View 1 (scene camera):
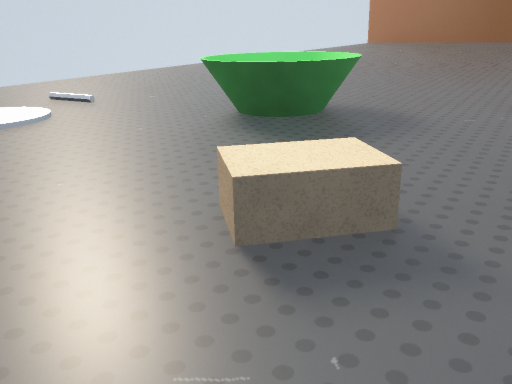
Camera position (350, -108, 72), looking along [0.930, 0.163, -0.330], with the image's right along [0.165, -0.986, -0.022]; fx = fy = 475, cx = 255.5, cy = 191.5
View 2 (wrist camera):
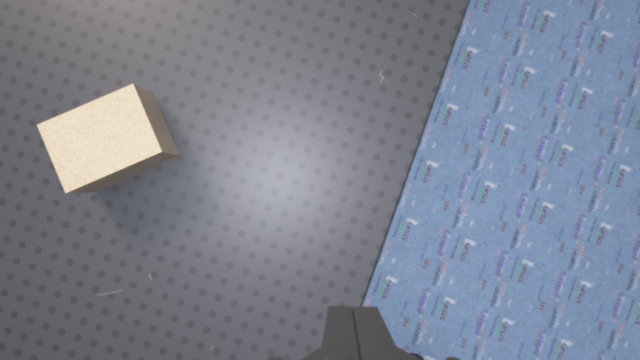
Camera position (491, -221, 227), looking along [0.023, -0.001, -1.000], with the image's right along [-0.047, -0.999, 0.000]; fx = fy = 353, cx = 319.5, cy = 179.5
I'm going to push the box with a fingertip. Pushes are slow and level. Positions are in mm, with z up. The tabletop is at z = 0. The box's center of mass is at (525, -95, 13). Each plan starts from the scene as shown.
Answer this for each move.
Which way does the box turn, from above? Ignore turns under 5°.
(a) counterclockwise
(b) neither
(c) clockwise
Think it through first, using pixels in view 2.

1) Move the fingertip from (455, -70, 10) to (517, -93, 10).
Center of mass: (112, 141)
Path: (77, 257) to (111, 156)
Looking along the push, its line passes 1 mm right of the center of mass.
The fingertip meets that side 41° from head-on, so it slides along it, and the force ends up left of the center of mass.
That turns it clockwise.
Answer: c

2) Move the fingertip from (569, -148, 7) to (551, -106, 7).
Center of mass: (112, 141)
Path: (199, 69) to (132, 100)
Looking along the push, its line passes 20 mm right of the center of mass.
Pushing on the right turns it counterclockwise.
Answer: a

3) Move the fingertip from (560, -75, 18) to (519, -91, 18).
Center of mass: (112, 141)
Path: (71, 83) to (99, 151)
Looking along the push, its line passes 7 mm right of the center of mass.
Pushing on the right turns it counterclockwise.
Answer: a

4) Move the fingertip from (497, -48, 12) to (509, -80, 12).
Center of mass: (112, 141)
Path: (37, 191) to (89, 169)
Looking along the push, its line passes 10 mm right of the center of mass.
Pushing on the right turns it counterclockwise.
Answer: a

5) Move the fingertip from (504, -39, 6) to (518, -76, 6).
Center of mass: (112, 141)
Path: (29, 180) to (87, 156)
The line of the push goes through the center of mass.
That leaves almost no lever to turn it.
Answer: b

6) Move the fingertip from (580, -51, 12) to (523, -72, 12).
Center of mass: (112, 141)
Path: (37, 56) to (75, 146)
Looking along the push, its line passes 22 mm right of the center of mass.
Pushing on the right turns it counterclockwise.
Answer: a
